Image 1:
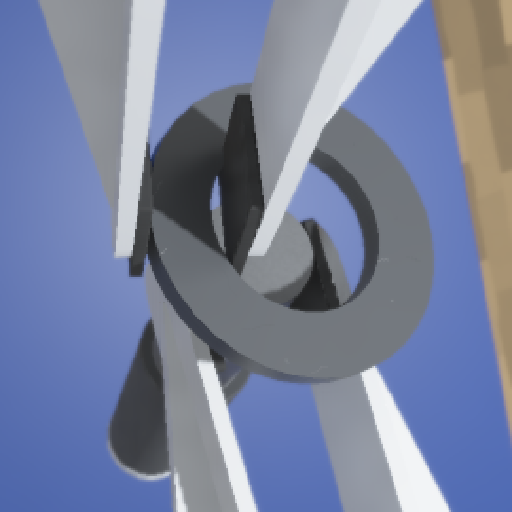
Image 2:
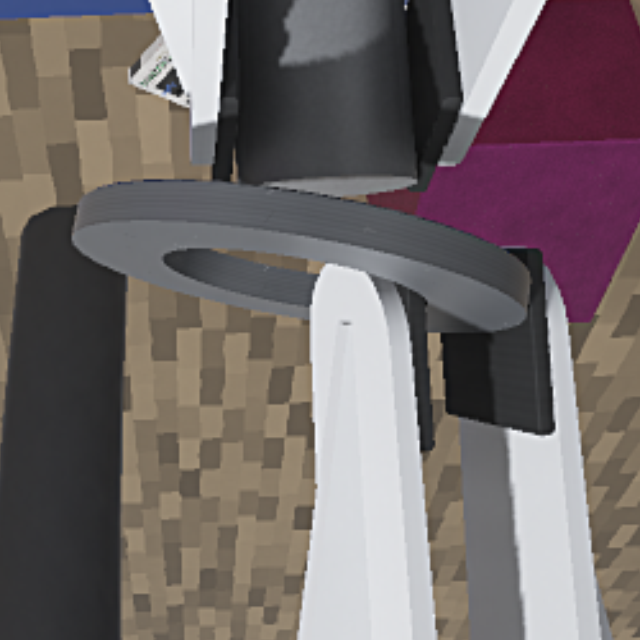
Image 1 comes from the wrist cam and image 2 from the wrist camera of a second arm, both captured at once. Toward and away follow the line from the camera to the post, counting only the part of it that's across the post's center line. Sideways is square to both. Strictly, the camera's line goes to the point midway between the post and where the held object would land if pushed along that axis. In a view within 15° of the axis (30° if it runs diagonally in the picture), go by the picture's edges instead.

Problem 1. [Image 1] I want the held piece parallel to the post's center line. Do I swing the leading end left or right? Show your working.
Leading end at [283, 232]
10 mm back along its center line: [313, 210]
If it were straight, that would be at [299, 207]
The difference has a component of 14.2 px right
At about 6.08 px/mm, that's 14.2 / 6.08 = 2.3 mm
Its rear end leans asin(2.3 / 10) = 13° that way, so its leading end points left
Answer: right
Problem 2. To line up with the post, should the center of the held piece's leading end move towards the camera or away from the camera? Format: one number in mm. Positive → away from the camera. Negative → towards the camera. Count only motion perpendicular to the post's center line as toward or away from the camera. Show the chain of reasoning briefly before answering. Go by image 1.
Image 1: leading end at [283, 232], post at [253, 252]
Image 2: leading end at [298, 245], post at [326, 187]
Let g be the gap along the axis, d the offset away from image 1's camera, and s the offset to the right in image 1
s ≈ 2.9 mm
In image 1 it looks 5.6 mm out along the axis: 0.46 g + 0.89 d - 0.02 s = 5.6
In image 2 it looks 6.9 mm out along the axis: 0.99 g + 0.06 d - 0.1 s = 6.9
Solving: g = 7.1 mm, d = 2.7 mm
Answer: -2.7
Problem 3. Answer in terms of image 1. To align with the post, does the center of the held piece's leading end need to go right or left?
left
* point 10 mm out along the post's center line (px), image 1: [266, 229]
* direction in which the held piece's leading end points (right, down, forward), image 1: [-0.28, 0.33, 0.90]
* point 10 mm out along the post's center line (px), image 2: [331, 268]
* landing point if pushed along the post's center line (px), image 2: [295, 188]
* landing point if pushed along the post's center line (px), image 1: [273, 248]
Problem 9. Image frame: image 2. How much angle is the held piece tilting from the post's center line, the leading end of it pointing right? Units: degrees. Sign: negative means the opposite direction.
12
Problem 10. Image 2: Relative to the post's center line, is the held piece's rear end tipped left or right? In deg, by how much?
12° left
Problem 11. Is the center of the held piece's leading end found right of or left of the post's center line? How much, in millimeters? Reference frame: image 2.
3.9 mm left
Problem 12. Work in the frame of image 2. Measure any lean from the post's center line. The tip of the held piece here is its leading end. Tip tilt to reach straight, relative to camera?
8° toward the camera.
